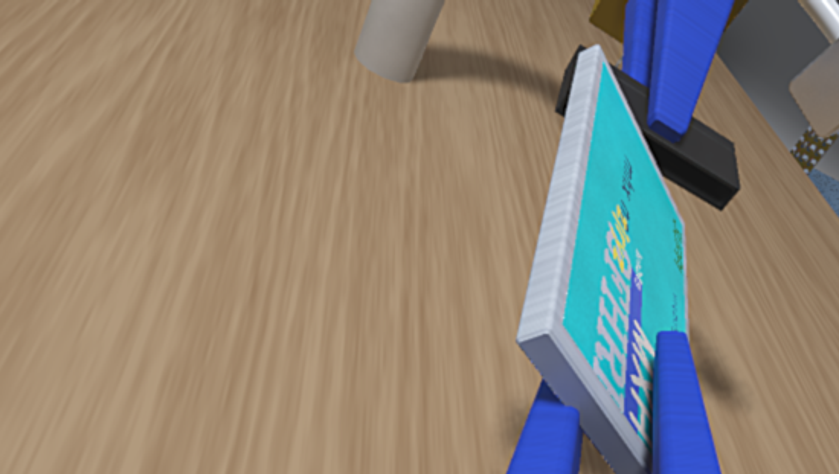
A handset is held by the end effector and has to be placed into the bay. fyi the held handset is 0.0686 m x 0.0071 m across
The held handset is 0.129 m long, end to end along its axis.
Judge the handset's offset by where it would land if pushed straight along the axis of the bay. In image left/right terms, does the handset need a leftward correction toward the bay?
No

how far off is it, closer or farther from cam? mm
closer, 14.3 mm

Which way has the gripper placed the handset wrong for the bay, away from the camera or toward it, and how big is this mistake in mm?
Toward the camera, 14.3 mm.

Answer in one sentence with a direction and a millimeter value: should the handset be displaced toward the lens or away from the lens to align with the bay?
It should be displaced 14.3 mm away from the lens.

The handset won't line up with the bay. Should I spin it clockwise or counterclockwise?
Spin it 33° counterclockwise.

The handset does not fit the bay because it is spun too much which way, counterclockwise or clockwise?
clockwise

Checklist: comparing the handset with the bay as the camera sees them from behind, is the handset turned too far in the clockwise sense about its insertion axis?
Yes

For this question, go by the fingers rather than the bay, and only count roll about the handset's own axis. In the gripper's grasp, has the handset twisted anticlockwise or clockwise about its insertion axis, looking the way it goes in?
Anticlockwise

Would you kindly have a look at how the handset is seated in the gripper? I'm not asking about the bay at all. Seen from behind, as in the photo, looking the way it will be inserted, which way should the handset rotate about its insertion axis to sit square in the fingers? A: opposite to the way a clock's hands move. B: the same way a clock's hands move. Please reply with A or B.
B

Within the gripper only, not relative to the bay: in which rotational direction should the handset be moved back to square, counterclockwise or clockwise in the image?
Clockwise
